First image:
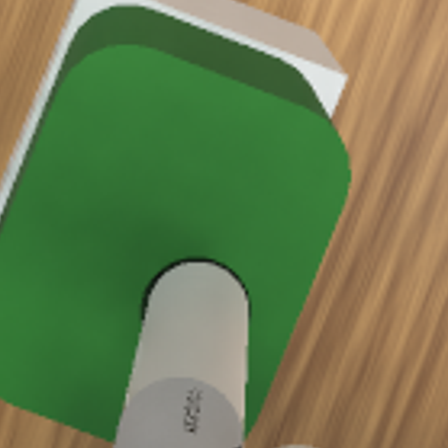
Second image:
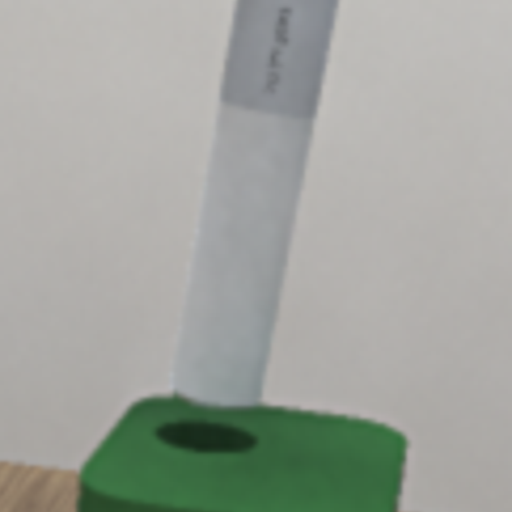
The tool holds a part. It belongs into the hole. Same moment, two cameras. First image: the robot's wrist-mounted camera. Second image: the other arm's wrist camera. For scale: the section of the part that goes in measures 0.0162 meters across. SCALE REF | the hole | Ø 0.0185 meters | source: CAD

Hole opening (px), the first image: (195, 311)
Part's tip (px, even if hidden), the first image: (198, 309)
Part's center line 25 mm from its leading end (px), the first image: (190, 367)
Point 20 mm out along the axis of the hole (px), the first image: (200, 355)
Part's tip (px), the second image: (213, 397)
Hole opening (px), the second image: (206, 437)
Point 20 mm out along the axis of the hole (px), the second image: (216, 326)
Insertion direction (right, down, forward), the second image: [-0.10, 0.93, 0.36]
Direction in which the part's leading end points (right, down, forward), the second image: [-0.18, 0.92, 0.34]
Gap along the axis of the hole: 8 mm
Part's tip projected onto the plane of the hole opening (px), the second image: (209, 442)
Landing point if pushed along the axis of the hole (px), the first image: (196, 292)
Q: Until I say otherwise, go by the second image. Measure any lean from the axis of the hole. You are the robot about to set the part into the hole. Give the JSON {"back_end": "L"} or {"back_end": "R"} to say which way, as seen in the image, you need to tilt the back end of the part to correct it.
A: {"back_end": "L"}
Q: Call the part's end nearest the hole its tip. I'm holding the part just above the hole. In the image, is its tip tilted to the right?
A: No
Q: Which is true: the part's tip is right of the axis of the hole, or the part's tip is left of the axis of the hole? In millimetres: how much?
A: 1 mm right
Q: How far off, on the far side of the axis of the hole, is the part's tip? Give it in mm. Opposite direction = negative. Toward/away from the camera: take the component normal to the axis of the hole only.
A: -3
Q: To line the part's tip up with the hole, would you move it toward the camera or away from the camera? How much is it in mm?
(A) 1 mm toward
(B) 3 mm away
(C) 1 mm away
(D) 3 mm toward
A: B
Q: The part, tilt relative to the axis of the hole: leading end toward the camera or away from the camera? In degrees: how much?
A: 1 deg toward
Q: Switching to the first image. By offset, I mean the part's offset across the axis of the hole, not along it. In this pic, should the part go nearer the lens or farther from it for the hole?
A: Farther
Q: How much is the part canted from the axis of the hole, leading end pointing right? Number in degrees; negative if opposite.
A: +5
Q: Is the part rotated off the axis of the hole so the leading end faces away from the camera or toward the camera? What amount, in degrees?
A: 1 deg away
